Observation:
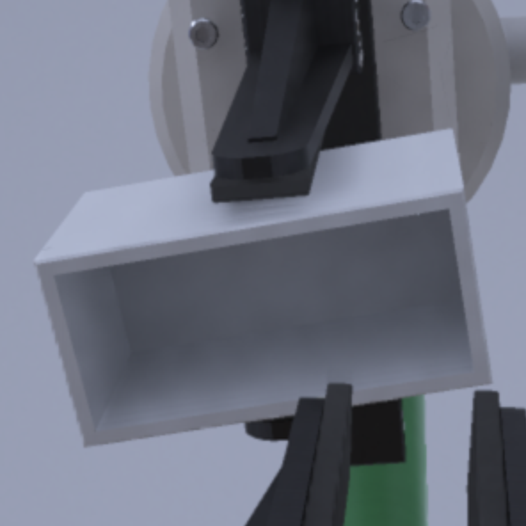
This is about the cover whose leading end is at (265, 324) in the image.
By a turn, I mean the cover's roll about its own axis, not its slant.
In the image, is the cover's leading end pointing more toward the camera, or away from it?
Toward
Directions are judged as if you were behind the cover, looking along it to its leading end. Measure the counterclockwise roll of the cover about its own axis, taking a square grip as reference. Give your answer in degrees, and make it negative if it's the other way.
-5
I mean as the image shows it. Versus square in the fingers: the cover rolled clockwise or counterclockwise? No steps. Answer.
Counterclockwise
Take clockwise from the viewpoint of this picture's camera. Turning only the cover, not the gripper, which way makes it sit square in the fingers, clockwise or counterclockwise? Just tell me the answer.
Clockwise
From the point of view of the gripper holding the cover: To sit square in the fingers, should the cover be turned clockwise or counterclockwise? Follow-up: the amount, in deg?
Counterclockwise, 5°
